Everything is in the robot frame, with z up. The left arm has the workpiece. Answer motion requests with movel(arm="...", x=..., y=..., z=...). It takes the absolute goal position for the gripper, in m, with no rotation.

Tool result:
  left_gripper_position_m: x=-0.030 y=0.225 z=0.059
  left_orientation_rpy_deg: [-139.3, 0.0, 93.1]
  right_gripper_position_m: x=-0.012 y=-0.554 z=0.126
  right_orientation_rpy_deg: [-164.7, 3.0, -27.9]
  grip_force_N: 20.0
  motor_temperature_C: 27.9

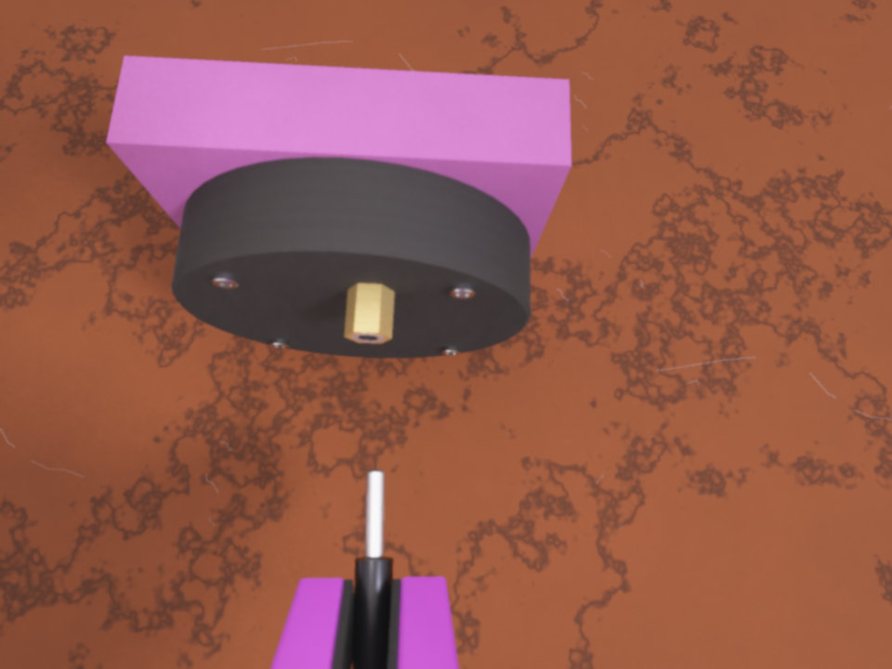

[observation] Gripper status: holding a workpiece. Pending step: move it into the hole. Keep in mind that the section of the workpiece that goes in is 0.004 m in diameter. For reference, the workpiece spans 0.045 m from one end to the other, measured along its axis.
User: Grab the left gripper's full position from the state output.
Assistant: x=-0.030 y=0.225 z=0.059
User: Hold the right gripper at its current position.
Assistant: movel(arm="right", x=-0.012, y=-0.554, z=0.126)
